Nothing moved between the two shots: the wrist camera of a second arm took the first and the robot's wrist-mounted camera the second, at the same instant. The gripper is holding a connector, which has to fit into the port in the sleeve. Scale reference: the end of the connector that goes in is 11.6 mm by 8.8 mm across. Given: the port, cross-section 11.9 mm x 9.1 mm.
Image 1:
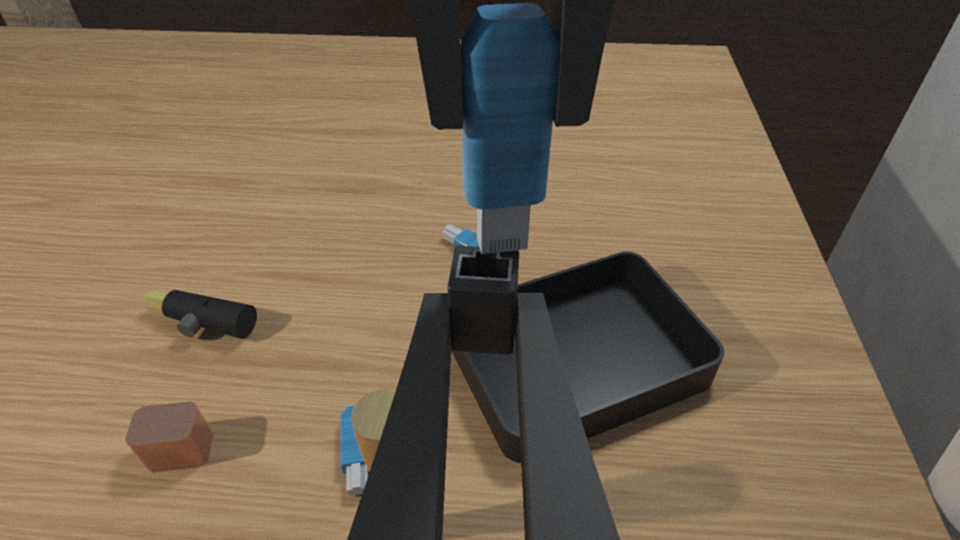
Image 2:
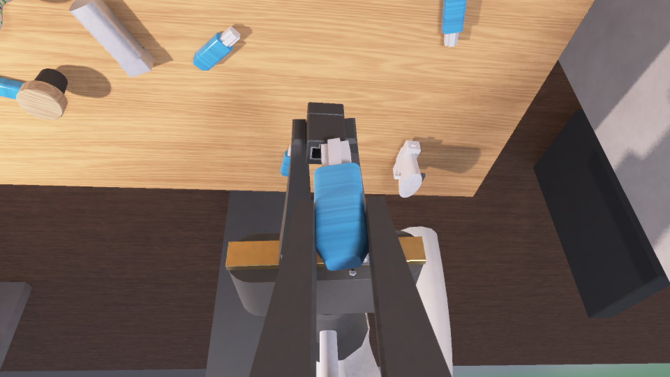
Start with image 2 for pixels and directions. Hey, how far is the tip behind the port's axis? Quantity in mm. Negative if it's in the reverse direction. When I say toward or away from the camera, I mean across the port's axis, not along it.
-6
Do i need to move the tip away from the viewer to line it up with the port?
Yes
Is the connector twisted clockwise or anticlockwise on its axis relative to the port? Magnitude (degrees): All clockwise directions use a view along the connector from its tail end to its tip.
Anticlockwise, 15.7°
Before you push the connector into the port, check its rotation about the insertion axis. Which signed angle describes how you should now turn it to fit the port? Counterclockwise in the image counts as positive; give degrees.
-15.7°
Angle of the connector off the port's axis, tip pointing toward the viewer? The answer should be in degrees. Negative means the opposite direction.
-3.4
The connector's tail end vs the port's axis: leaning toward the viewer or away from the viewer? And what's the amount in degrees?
Toward, 3.4°
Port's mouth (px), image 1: x=484, y=267
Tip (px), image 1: x=501, y=243
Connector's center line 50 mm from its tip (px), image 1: x=509, y=42
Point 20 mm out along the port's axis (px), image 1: x=484, y=202
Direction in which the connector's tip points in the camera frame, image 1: [-0.01, 0.75, 0.67]
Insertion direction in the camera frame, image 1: [0.00, 0.71, 0.71]
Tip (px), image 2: x=335, y=147
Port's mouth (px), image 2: x=325, y=153
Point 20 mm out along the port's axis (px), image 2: x=326, y=190
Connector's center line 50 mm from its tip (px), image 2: x=342, y=248
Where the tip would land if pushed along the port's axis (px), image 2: x=335, y=143
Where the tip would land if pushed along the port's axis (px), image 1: x=501, y=250
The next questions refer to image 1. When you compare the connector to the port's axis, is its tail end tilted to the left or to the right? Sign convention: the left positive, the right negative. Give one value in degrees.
-0.8
